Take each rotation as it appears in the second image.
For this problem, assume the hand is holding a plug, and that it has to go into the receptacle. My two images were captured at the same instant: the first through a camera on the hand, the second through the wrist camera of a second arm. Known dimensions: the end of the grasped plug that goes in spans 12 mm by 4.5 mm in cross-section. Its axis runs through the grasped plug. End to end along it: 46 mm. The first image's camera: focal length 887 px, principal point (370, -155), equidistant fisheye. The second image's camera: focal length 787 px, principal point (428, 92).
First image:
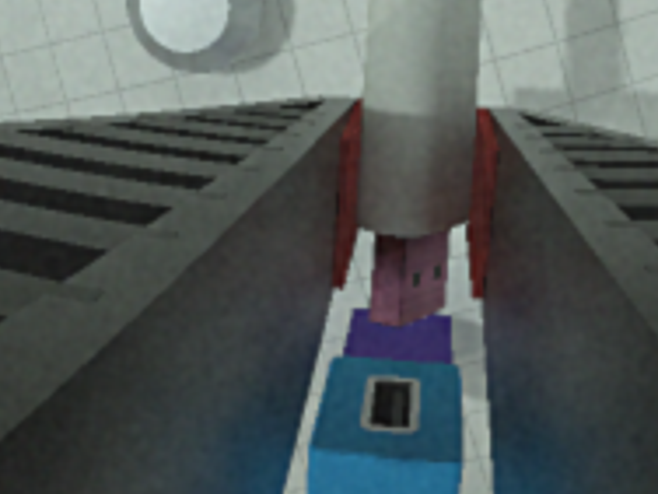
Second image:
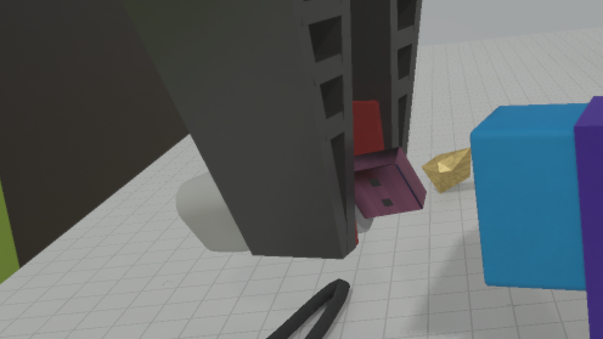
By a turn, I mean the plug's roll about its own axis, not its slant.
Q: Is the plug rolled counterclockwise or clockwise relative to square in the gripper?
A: Counterclockwise
